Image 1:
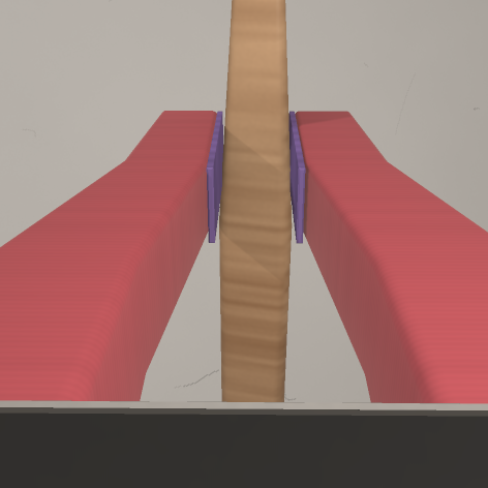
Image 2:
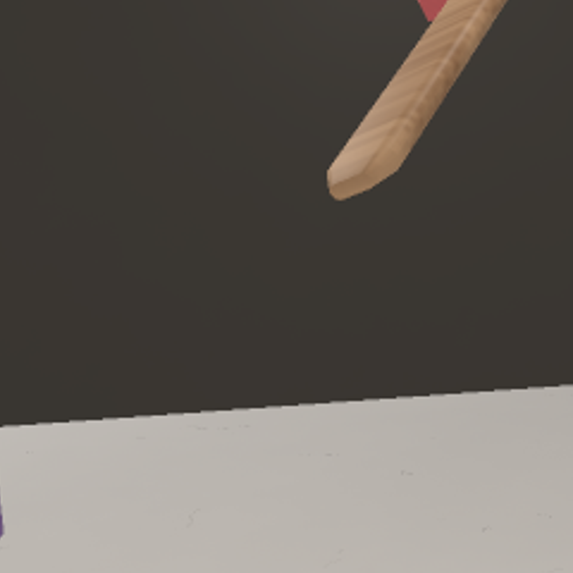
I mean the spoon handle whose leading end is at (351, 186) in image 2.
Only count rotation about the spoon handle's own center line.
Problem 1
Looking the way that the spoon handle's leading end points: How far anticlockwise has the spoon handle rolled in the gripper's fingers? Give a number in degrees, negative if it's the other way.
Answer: -10
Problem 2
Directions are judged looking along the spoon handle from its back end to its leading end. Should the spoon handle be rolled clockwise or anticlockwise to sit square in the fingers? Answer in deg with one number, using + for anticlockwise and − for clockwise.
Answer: 10
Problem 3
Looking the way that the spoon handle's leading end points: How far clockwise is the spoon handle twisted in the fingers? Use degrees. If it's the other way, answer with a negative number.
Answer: 10
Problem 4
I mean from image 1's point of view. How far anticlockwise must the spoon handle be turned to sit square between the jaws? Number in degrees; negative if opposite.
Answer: 10
